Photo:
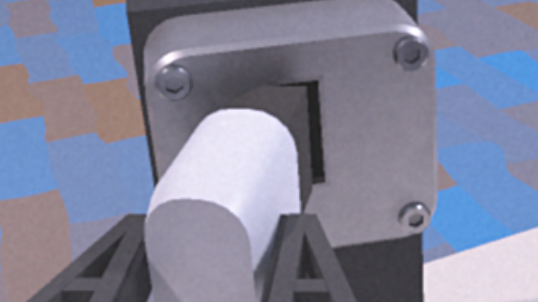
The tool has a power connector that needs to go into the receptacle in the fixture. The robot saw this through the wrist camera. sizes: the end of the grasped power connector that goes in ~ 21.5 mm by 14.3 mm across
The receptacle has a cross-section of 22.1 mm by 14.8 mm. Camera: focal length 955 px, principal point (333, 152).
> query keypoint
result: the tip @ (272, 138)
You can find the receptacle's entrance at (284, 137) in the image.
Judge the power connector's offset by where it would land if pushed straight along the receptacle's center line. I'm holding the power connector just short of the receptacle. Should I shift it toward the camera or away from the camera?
I should shift it away from the camera.
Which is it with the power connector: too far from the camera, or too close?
Too close to the camera, 2 mm.
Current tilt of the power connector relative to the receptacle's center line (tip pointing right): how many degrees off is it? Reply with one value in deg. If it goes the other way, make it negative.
20
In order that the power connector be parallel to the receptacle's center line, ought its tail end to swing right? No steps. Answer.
yes
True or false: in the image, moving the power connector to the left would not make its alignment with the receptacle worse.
False
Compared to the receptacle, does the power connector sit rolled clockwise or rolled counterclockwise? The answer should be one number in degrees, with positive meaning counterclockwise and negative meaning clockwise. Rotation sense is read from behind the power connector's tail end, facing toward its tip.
-1
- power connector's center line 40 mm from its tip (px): (212, 252)
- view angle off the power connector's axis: 29°
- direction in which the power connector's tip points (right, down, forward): [0.17, -0.45, 0.88]
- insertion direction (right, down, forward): [-0.19, -0.42, 0.89]
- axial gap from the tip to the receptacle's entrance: 4 mm
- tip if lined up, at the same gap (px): (287, 145)
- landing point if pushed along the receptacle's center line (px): (269, 130)
